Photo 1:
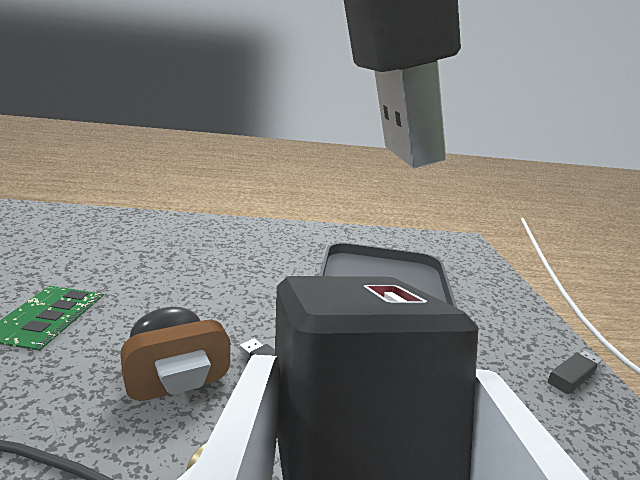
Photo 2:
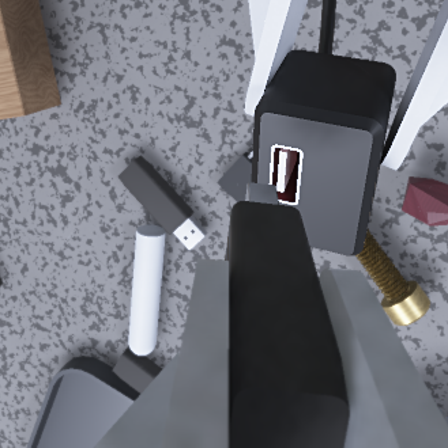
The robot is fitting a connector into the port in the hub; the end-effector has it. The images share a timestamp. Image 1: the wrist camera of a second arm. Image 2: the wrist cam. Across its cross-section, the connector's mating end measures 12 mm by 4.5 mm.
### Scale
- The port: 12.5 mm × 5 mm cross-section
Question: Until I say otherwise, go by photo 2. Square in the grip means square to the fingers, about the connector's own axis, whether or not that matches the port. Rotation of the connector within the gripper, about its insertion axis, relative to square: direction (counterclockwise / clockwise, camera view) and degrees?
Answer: clockwise, 3°
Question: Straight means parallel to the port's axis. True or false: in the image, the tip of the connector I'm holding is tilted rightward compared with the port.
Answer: False
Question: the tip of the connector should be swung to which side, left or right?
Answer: right
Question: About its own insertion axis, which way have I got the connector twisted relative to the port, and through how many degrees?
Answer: Clockwise, through 3 degrees.
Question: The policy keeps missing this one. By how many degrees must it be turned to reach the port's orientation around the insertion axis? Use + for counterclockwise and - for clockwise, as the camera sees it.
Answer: 3°
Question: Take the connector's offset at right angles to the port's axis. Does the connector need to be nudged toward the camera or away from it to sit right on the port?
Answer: Away from it
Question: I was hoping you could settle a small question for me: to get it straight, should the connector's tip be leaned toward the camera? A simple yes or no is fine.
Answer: Yes
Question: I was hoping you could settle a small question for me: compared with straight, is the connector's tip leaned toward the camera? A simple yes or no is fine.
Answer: No
